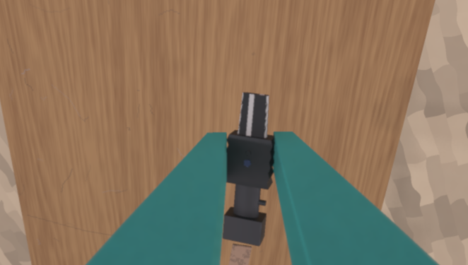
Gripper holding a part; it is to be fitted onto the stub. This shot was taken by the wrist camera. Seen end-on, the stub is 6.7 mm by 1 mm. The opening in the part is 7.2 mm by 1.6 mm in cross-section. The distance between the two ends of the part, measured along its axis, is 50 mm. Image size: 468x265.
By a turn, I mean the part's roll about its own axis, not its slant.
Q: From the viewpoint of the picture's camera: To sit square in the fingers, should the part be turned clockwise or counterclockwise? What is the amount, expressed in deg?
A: Counterclockwise, 16 degrees

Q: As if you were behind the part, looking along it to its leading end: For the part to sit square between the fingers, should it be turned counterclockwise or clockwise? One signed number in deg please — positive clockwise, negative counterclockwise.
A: -16

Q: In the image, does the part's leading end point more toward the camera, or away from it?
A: Away

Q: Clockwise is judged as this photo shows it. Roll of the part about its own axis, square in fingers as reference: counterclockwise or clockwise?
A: Clockwise
